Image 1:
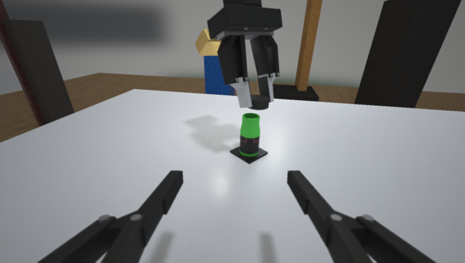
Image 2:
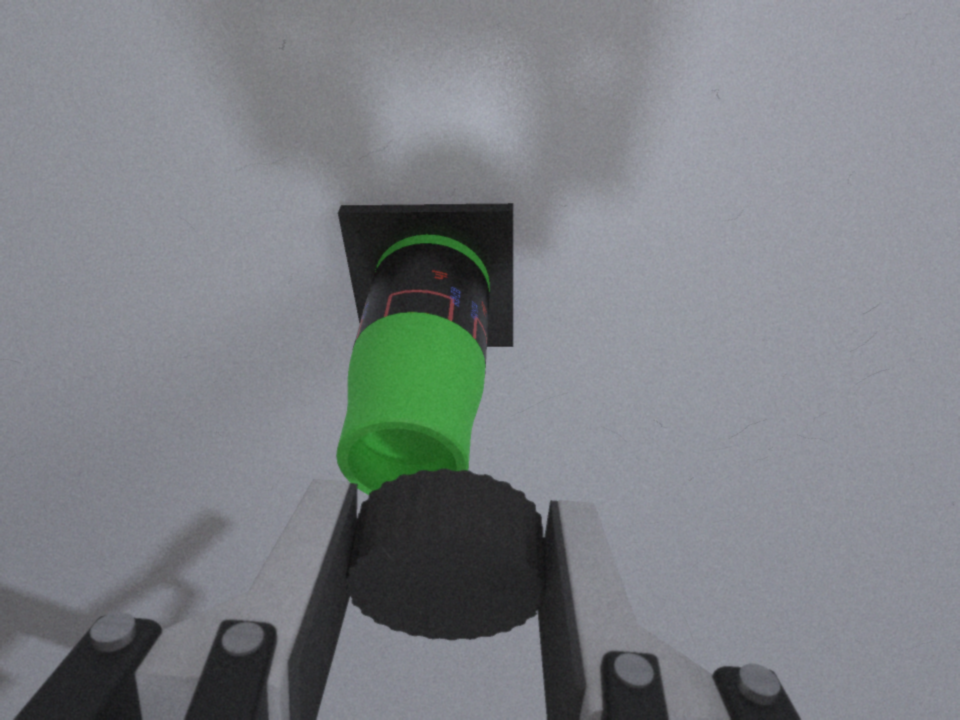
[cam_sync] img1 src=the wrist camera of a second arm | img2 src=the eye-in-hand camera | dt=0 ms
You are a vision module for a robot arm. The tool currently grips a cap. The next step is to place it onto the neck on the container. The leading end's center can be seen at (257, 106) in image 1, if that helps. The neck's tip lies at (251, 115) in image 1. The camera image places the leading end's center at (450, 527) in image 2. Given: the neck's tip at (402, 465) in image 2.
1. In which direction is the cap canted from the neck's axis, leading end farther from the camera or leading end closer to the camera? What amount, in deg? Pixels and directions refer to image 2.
0°
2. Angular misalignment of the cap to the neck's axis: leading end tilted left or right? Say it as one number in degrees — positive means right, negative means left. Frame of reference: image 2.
-1
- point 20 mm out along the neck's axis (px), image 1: (251, 102)
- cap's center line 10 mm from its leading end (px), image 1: (257, 99)
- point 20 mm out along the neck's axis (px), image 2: (387, 556)
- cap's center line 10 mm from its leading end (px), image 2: (446, 578)
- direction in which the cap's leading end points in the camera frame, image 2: [0.03, -0.66, 0.75]
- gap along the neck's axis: 13 mm
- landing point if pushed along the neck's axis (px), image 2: (455, 471)
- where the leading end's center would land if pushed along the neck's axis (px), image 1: (256, 114)
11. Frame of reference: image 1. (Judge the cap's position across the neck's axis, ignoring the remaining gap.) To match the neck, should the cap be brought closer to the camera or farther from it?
Closer
